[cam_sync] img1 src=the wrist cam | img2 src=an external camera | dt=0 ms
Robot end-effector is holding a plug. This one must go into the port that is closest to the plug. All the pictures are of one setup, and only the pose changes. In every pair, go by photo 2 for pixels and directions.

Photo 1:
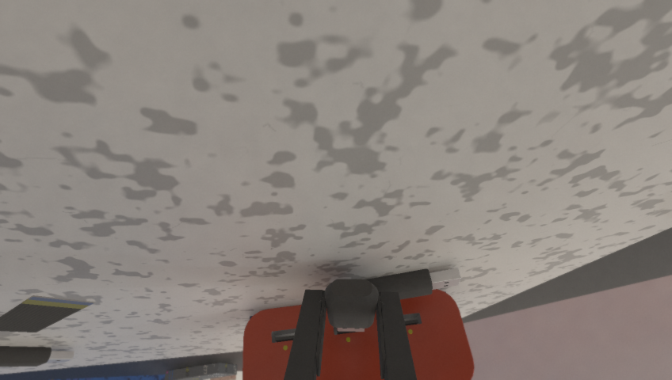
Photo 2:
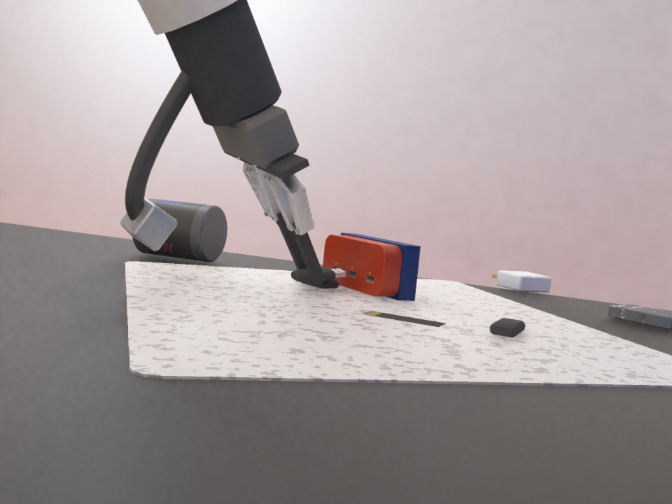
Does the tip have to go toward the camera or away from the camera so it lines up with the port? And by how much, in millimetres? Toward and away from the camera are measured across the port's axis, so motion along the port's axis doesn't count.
1.5 mm toward
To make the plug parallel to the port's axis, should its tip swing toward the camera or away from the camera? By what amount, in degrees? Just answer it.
1° away
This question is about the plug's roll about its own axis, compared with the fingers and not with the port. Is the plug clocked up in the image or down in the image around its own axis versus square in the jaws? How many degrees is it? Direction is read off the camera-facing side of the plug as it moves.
1° up
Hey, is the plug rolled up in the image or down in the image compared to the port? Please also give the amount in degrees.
8° down
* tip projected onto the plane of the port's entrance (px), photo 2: [351, 272]
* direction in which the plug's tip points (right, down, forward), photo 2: [0.87, -0.06, 0.48]

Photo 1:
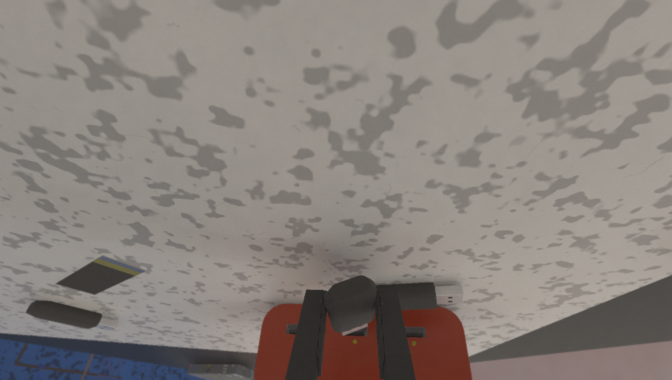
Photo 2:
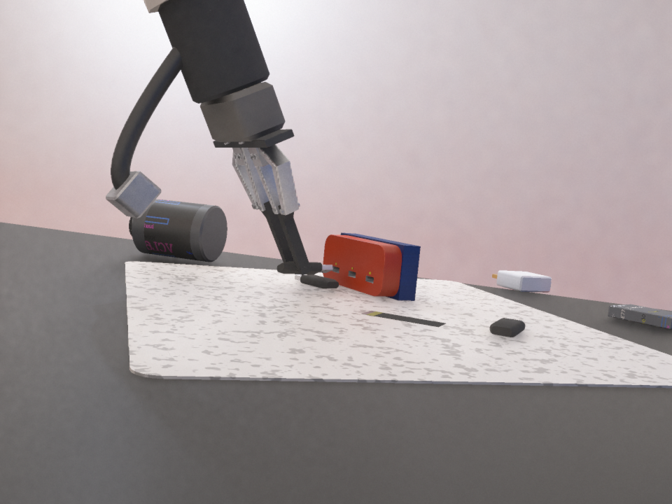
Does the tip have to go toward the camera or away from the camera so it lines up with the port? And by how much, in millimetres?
0.5 mm away
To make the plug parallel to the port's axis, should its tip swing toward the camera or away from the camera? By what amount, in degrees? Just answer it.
0°
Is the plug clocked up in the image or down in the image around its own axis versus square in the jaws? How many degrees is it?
21° up
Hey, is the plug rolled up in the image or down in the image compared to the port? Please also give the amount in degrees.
21° up
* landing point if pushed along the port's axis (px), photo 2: [352, 269]
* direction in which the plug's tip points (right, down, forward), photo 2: [0.86, 0.04, 0.50]

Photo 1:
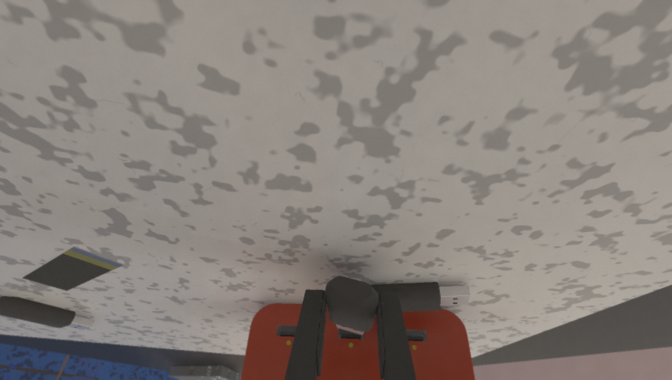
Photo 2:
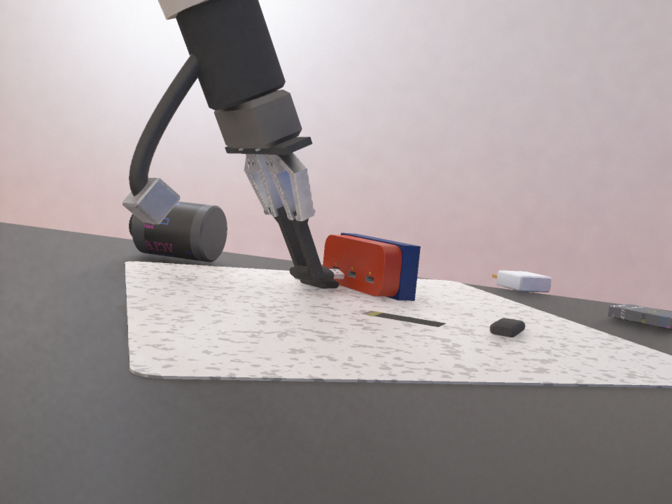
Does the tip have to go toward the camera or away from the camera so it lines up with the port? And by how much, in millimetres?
0.2 mm away
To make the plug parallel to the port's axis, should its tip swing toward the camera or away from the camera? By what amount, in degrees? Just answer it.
0°
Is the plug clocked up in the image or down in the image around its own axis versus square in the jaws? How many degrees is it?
14° down
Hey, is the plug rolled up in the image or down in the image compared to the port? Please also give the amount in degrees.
14° down
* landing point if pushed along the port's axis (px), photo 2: [352, 274]
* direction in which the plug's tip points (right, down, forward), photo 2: [0.86, 0.04, 0.50]

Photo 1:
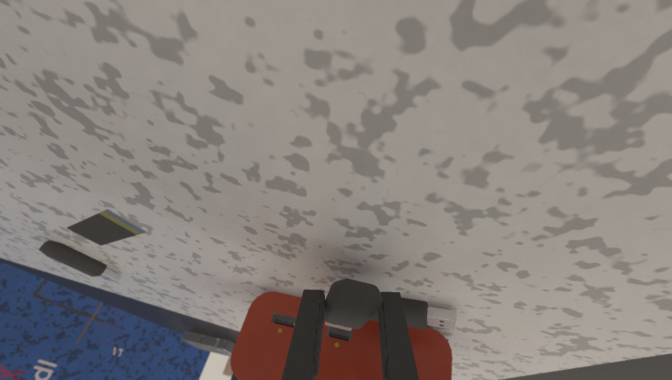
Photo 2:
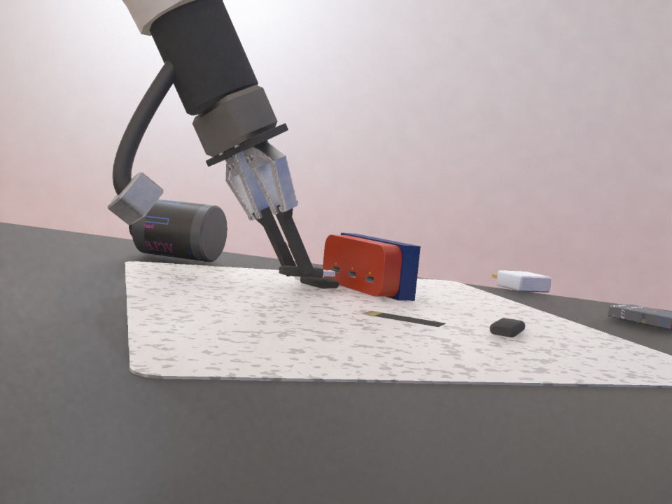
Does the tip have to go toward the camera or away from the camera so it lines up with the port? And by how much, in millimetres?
0.0 mm
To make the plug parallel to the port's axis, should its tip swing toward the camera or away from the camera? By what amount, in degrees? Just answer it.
10° away
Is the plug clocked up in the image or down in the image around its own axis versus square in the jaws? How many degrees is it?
9° down
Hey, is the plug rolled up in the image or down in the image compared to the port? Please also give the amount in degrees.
3° up
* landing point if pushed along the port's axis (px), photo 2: [352, 274]
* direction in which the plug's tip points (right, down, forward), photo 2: [0.94, 0.07, 0.34]

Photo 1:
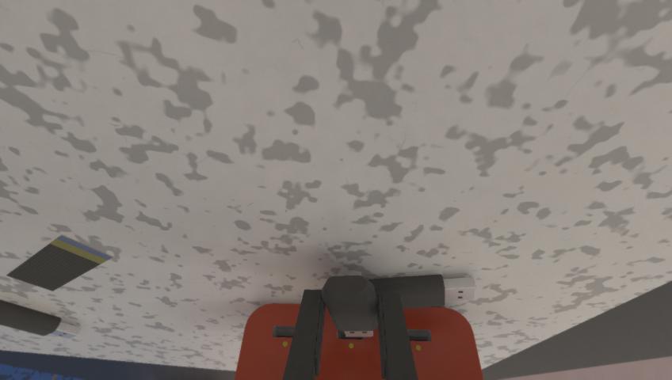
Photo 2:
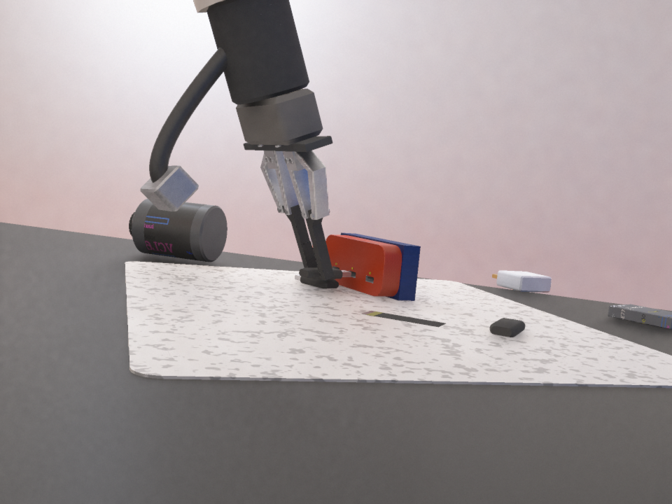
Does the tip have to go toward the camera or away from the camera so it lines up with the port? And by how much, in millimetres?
3.7 mm toward
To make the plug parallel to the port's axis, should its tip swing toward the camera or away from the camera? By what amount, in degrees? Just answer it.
7° toward
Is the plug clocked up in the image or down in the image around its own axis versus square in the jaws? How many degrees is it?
0°
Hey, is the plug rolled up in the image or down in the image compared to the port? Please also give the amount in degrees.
0°
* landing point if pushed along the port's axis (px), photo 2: [349, 273]
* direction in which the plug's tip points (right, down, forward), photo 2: [0.79, 0.02, 0.61]

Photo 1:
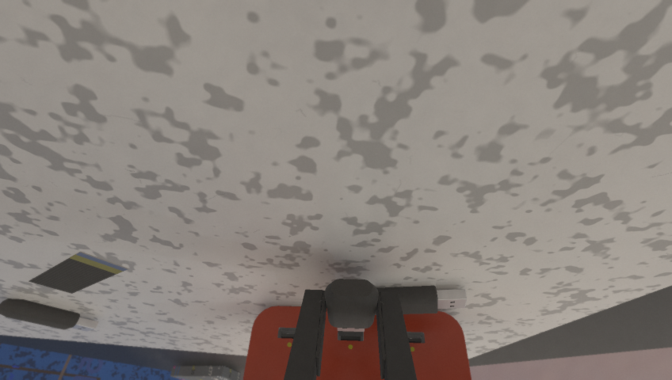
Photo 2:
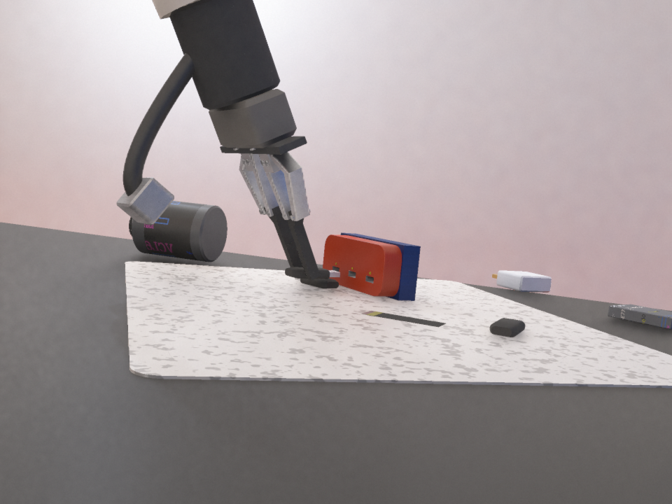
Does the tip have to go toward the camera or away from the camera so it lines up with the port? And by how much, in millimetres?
0.0 mm
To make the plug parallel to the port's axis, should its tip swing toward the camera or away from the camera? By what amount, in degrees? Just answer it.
0°
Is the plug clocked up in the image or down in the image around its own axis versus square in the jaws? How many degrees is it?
0°
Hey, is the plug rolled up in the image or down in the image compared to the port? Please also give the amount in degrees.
0°
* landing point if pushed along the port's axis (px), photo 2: [352, 274]
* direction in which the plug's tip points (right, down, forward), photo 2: [0.86, 0.04, 0.50]
